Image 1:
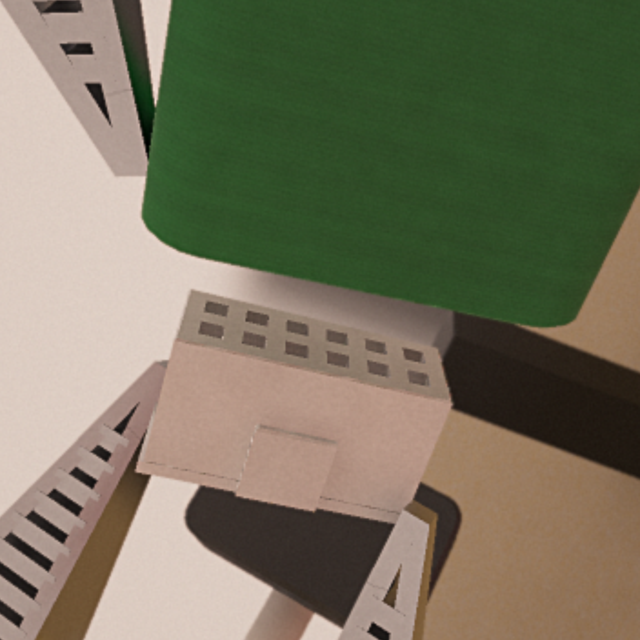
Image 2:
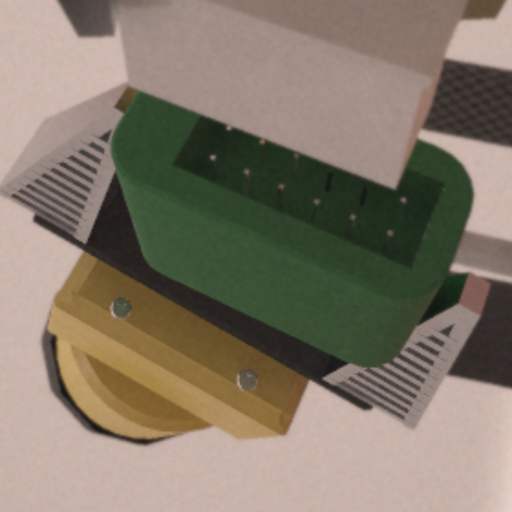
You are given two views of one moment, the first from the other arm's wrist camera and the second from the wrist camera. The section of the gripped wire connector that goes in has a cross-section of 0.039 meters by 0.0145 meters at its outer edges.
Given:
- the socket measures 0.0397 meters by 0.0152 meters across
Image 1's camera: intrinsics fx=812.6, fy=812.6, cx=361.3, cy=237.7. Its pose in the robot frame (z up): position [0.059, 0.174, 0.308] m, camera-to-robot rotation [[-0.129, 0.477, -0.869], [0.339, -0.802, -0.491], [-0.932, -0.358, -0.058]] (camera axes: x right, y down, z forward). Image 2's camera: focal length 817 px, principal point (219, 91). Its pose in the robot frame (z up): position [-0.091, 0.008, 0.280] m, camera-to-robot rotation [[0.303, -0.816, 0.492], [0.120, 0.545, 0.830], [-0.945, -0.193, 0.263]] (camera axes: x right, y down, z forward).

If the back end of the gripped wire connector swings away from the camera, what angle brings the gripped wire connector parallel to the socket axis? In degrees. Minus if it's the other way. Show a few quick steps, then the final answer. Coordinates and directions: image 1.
Leading end at (317, 343)
20 mm back along its center line: (281, 452)
If it were straight, that would be at (288, 442)
The difference has a component of 12.9 px nearer to the camera
At about 4.77 px/mm, that's 12.9 / 4.77 = 2.7 mm
Its back end leans asin(2.7 / 20) = 8° that way, so its leading end points further from the camera
So: 8
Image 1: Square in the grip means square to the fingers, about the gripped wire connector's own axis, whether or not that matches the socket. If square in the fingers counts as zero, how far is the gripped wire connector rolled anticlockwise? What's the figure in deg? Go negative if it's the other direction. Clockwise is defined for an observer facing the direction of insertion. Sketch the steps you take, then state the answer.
Across its leading end, its midline runs from (182, 311) to (445, 373)
Square in the fingers, that would run from (206, 285) to (439, 407)
So it's rolled about 28° clockwise
So: -28
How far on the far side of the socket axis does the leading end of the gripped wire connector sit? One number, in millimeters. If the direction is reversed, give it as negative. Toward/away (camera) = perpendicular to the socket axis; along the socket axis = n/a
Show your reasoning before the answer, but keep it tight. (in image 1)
Image 1: leading end at (317, 343), socket at (391, 242)
Image 2: leading end at (277, 98), socket at (306, 174)
Let g be the gap along the axis, d the offset away from image 1's camera, and s the offset to the right in image 1
s ≈ -5.5 mm
In image 1 it looks 17.0 mm out along the axis: 0.87 g - 0.49 d - 0.01 s = 17.0
In image 2 it looks 9.8 mm out along the axis: 0.44 g - 0.89 d - 0.1 s = 9.8
Solving: g = 18.9 mm, d = -1.1 mm
So: -1.1
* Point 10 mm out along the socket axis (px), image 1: (371, 301)
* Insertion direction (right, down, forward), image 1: [0.25, -0.83, -0.49]
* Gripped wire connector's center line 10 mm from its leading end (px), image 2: (279, 49)
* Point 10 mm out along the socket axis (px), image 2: (310, 143)
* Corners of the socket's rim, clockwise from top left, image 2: (214, 90), (445, 183), (412, 269), (172, 164)
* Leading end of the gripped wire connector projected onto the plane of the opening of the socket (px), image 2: (274, 160)
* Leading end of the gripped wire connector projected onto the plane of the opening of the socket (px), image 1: (350, 233)
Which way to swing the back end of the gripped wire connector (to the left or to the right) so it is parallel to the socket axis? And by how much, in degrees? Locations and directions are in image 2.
0 degrees
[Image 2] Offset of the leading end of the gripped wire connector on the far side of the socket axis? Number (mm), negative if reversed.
1.9
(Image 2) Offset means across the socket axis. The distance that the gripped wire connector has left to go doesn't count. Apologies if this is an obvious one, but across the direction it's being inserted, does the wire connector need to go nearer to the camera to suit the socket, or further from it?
nearer
